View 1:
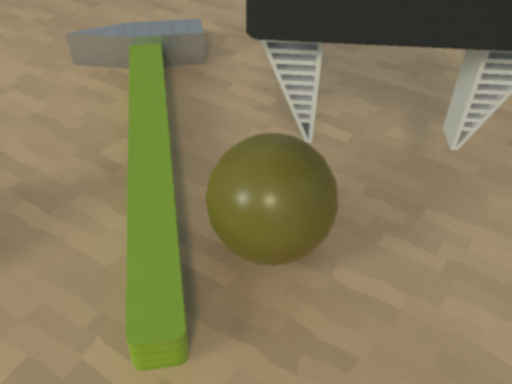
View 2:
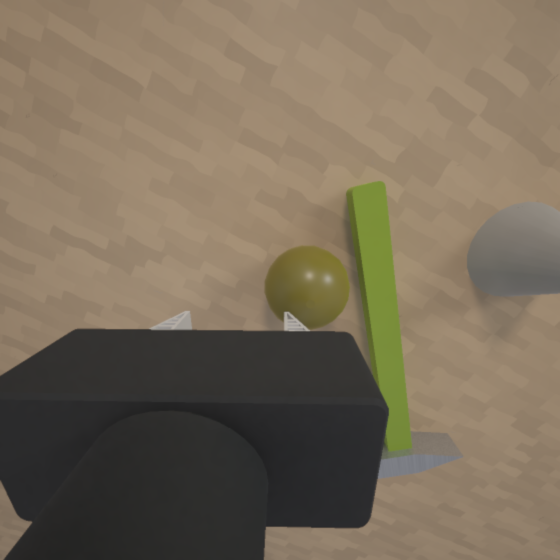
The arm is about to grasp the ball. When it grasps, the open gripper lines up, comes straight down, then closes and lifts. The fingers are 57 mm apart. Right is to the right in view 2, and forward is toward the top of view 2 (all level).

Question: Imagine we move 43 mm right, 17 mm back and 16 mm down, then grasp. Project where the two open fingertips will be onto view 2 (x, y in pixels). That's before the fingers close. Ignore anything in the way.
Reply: (263, 335) and (346, 335)

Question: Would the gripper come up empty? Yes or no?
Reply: Yes

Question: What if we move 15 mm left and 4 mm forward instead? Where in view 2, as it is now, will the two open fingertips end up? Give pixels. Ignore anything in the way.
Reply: (166, 317) and (260, 318)

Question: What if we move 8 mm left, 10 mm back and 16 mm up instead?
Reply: (169, 351) and (270, 352)

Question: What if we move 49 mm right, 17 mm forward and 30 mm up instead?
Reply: (268, 321) and (388, 323)
